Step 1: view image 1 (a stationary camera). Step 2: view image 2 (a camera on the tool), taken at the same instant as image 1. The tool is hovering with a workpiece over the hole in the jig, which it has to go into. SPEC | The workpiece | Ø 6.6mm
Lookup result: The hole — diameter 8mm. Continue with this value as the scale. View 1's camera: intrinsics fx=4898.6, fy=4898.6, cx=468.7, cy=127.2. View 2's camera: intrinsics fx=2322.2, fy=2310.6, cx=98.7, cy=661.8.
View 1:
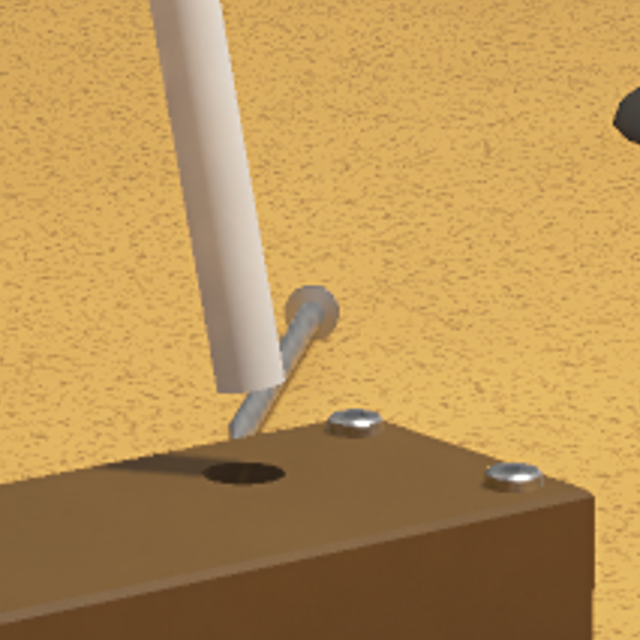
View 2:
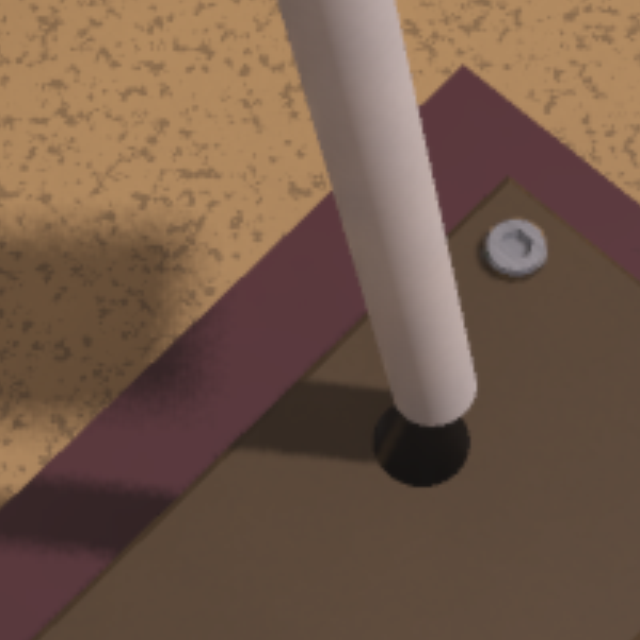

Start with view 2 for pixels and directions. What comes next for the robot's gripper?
Tilt the workpiece's back end 11° right, pivoting on its bottom. Move the workpiece 1 mm to the near side. Then slide it straight in.
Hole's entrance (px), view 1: [243, 473]
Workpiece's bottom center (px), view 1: [250, 385]
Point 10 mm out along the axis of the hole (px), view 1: [243, 371]
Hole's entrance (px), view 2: [421, 442]
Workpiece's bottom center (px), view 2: [434, 388]
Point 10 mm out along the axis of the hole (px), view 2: [430, 393]
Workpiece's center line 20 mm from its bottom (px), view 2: [402, 264]
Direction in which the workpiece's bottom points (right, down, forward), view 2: [0.24, 0.33, 0.91]
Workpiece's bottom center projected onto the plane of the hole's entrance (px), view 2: [426, 428]
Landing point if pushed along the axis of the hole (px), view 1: [250, 470]

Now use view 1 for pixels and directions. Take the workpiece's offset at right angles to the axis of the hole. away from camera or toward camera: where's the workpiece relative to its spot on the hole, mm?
away from camera, 1 mm

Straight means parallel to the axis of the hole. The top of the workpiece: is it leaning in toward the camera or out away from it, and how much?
Out away from the camera, 5 degrees

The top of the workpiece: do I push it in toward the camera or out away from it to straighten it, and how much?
In toward the camera, 5 degrees

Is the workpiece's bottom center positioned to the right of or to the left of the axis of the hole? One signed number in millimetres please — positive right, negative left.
+1

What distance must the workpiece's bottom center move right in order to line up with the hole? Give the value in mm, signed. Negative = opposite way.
-1
